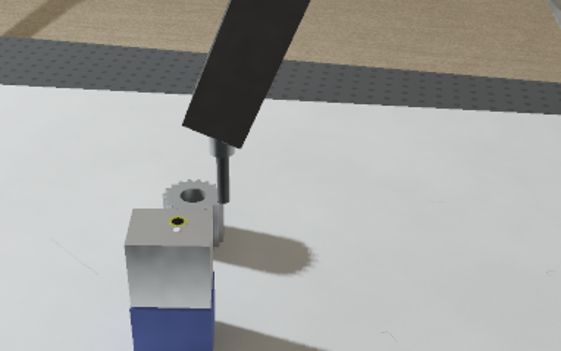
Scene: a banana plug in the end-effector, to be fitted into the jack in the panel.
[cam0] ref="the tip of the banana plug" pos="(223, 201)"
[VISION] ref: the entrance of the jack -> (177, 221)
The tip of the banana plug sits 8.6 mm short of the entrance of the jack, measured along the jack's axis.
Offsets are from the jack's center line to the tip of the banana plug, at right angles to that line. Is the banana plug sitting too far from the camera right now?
No

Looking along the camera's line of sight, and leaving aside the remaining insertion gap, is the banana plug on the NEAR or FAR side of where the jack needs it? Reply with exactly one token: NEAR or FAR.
NEAR

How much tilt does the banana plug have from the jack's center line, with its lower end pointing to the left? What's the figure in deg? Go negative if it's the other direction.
-2

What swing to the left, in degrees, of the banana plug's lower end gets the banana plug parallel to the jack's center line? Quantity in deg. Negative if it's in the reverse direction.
2

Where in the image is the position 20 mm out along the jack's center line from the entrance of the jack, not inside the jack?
(175, 169)

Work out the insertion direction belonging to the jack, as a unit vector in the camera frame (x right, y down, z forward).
[0.01, 0.79, 0.61]

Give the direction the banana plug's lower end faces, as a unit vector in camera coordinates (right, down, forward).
[0.04, 0.81, 0.59]

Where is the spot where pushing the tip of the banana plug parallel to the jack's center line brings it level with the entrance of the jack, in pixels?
(223, 223)
